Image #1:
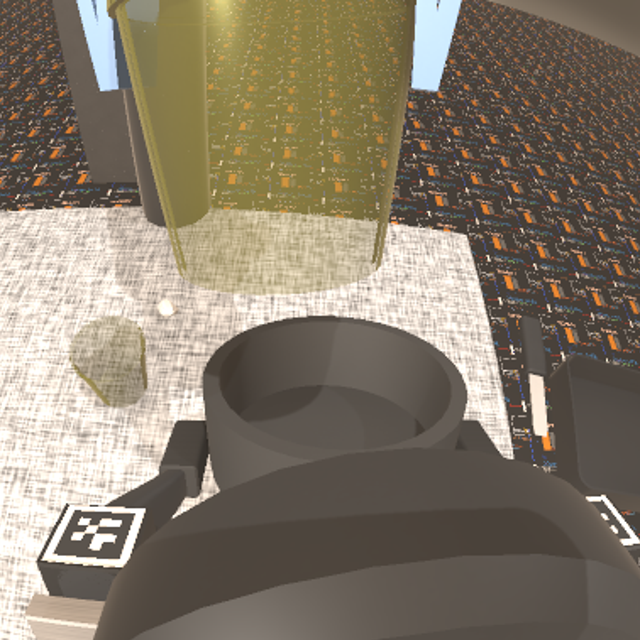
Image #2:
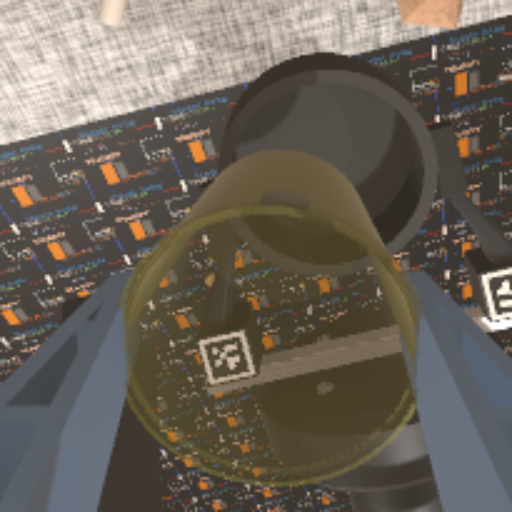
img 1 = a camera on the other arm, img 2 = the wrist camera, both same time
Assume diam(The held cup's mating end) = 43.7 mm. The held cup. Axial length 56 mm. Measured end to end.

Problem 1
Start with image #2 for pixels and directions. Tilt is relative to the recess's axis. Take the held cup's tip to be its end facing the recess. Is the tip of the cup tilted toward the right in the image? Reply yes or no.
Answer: yes
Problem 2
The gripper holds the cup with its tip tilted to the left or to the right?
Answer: The tip is tilted to the right.
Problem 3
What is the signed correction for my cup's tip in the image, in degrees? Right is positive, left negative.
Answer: -2.4°
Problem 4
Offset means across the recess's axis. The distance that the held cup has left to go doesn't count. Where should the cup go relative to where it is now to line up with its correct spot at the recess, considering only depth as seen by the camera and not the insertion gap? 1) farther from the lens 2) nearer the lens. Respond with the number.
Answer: 2
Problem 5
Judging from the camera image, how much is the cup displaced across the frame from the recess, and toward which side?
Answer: 13.7 mm toward the left
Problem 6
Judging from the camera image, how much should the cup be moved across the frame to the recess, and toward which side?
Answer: 13.7 mm toward the right
